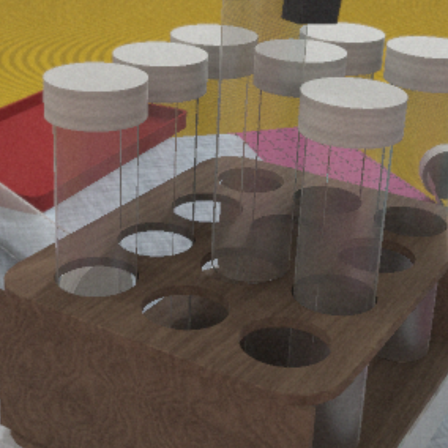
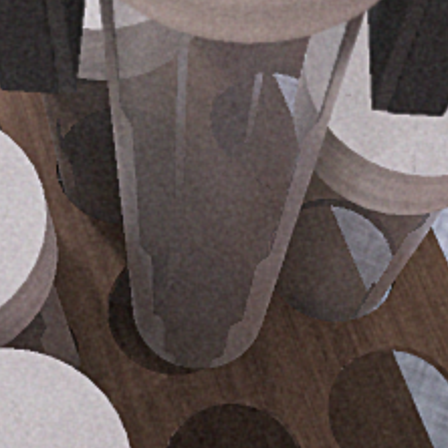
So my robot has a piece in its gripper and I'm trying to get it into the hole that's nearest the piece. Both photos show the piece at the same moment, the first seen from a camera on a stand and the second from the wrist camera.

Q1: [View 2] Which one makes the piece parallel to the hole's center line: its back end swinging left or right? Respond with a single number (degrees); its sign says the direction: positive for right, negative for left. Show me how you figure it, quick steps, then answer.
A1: Tip at x=198, y=307
50 mm back along its center line: x=209, y=203
If it were straight, that would be at x=209, y=203
The difference has a component of 0.0 px left
At about 6.41 px/mm, that's 0.0 / 6.41 = 0.0 mm
Its back end leans asin(0.0 / 50) = 0° that way
Answer: 0
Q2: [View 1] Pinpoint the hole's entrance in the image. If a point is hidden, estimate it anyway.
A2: x=240, y=264
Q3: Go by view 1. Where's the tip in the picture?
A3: x=250, y=265
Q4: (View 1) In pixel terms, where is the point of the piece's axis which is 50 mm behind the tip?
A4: x=258, y=130
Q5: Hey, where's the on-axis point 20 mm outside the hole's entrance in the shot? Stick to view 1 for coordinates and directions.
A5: x=243, y=213
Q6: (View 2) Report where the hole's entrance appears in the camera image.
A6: x=175, y=309
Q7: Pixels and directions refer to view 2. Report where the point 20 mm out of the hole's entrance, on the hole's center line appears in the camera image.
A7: x=176, y=275
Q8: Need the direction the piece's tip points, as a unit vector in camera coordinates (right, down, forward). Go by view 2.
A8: [-0.05, 0.27, 0.96]
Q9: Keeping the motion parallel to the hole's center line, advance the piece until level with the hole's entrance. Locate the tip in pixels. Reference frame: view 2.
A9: x=198, y=310
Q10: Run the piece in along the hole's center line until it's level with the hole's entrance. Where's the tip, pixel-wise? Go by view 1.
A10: x=249, y=270
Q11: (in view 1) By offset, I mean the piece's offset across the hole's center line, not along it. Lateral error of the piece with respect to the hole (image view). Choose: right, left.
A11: Right
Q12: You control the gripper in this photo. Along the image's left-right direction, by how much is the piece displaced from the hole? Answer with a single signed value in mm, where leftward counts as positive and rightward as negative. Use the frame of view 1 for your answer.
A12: -3.2 mm
